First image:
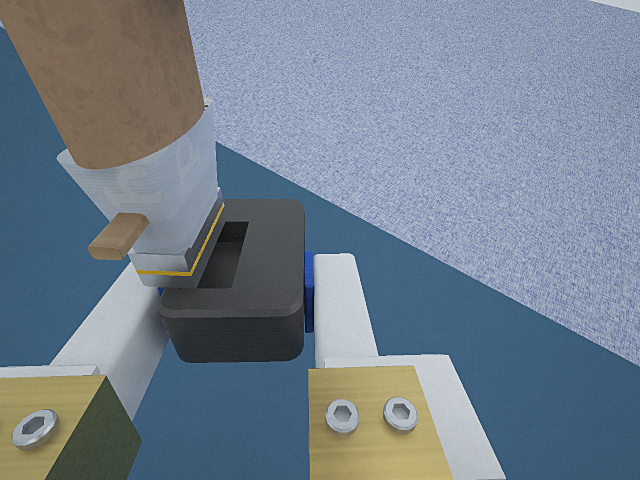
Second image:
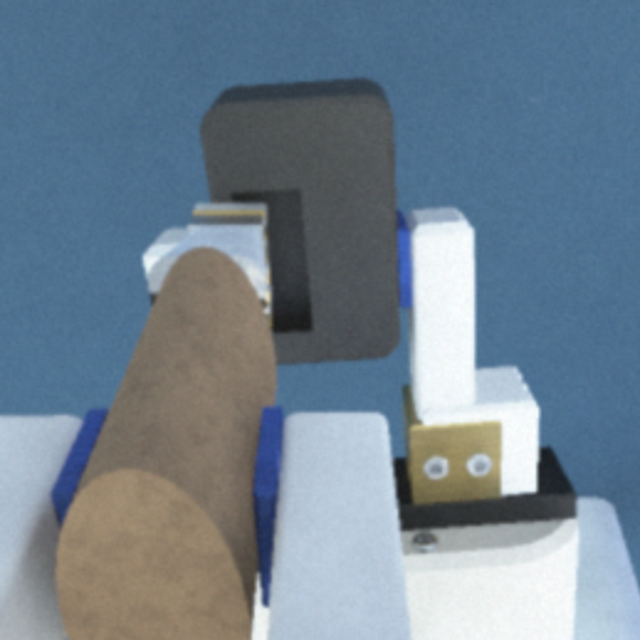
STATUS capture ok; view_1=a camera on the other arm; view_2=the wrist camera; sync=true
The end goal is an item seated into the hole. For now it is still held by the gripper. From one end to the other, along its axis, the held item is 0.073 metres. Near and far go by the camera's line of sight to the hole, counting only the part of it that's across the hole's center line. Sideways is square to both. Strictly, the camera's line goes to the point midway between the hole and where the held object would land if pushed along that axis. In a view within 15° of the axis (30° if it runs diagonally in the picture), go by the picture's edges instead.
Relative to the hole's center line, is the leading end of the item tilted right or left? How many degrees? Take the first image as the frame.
right, 1°
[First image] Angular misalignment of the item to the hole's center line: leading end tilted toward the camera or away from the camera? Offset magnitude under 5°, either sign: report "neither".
neither
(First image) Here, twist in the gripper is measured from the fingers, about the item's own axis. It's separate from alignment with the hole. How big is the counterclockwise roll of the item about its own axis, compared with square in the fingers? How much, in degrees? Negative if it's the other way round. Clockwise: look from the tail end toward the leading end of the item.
0
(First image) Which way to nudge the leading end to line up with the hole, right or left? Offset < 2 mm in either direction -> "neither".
right
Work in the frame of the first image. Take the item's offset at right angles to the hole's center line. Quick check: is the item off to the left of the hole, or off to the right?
It's off to the left.
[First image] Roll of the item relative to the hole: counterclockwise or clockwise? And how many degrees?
clockwise, 4°
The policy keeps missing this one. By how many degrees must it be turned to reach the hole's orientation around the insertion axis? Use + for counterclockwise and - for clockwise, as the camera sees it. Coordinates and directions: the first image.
4°
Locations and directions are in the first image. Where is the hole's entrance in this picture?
[218, 250]
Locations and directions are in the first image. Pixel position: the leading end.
[191, 250]
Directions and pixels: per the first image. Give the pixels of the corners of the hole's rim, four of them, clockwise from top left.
[208, 221], [249, 221], [231, 288], [178, 288]
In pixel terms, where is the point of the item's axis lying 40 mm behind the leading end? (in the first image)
[129, 59]
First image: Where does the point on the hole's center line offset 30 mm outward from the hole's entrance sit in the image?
[189, 124]
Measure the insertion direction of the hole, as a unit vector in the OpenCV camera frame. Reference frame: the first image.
[-0.02, 0.79, 0.61]
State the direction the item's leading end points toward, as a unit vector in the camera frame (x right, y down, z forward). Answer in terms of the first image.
[-0.03, 0.76, 0.65]
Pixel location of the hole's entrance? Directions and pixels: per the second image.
[274, 265]
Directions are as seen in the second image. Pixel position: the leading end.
[237, 273]
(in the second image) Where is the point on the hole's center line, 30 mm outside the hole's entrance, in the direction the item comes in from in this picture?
[259, 347]
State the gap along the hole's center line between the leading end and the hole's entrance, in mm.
0.8 mm
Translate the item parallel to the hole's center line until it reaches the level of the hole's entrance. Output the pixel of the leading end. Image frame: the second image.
[238, 272]
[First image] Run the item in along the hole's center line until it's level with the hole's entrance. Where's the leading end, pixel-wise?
[192, 252]
